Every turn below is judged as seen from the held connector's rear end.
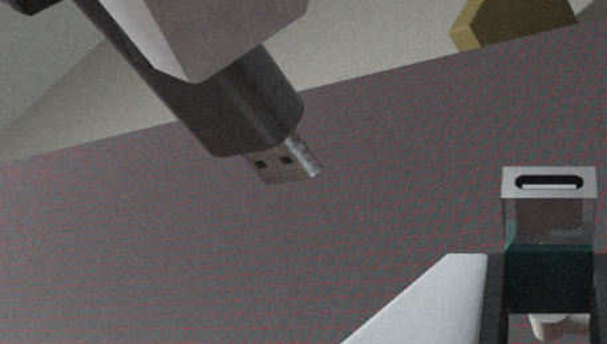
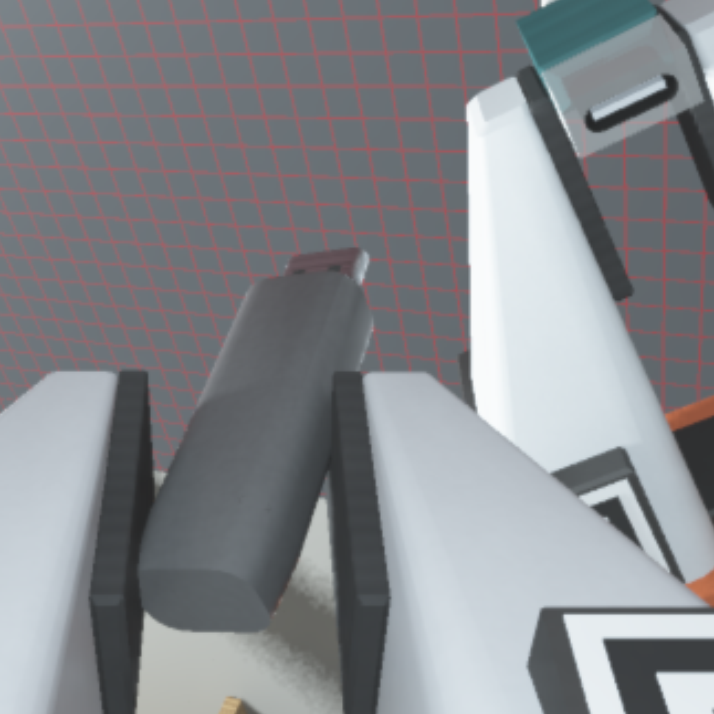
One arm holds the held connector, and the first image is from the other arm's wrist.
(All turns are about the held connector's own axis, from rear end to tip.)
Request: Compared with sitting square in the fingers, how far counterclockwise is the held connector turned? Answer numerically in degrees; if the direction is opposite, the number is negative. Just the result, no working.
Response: 23
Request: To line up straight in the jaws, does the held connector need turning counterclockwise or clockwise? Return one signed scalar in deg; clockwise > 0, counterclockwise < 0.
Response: 23
